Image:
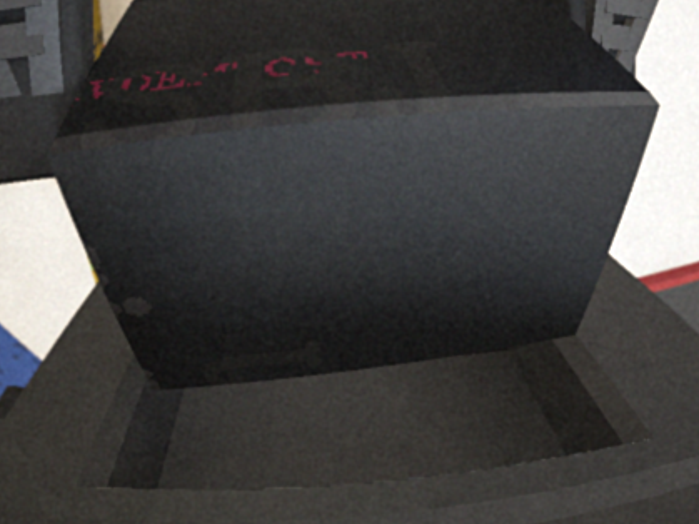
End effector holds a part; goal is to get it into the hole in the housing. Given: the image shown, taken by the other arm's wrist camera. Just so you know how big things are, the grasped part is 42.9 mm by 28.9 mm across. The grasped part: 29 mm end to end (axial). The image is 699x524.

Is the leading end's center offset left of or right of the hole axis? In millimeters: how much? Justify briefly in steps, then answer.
Leading end at (351, 266), hole at (355, 356)
Gap along the axis ≈ 9.6 mm
Pushed straight in, it lands at (354, 339)
Its miss has a component of 0.1 px left
Scale that way ≈ 8.47 px/mm
Offset = 0.1 / 8.47 = 0.0 mm
So: 0.0 mm

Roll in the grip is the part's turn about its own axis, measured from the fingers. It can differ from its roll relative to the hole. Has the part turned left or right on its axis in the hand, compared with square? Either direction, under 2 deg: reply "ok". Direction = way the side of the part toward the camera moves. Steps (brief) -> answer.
Across its leading end, its midline runs from (171, 285) to (522, 246)
Square in the fingers, that would run from (171, 307) to (511, 229)
So it's rolled about 9° left
So: Left

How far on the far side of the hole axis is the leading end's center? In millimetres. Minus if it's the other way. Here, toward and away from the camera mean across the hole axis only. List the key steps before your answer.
Leading end at (351, 266), hole at (355, 356)
Gap along the axis ≈ 9.6 mm
Pushed straight in, it lands at (354, 339)
Its miss has a component of 17.1 px away from the camera
Scale that way ≈ 4.56 px/mm
Offset = 17.1 / 4.56 = 3.8 mm
So: 3.8

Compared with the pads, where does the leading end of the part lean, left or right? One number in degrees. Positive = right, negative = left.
8

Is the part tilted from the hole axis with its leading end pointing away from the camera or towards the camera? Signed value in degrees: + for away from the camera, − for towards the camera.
21

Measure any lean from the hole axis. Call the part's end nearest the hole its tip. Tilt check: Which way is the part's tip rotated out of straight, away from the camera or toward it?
The tip is rotated 21° away from the camera.

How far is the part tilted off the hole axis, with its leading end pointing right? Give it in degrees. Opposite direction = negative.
0

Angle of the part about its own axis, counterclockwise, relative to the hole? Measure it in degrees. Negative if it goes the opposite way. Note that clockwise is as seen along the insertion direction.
4

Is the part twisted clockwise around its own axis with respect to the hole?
No

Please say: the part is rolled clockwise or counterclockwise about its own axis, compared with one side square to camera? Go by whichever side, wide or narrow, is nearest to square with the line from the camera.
Counterclockwise

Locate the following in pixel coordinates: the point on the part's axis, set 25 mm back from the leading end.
(347, 64)

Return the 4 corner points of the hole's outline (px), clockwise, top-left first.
(174, 294), (515, 274), (628, 429), (100, 472)

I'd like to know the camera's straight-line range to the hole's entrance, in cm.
6.6 cm

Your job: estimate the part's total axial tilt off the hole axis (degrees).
21 deg
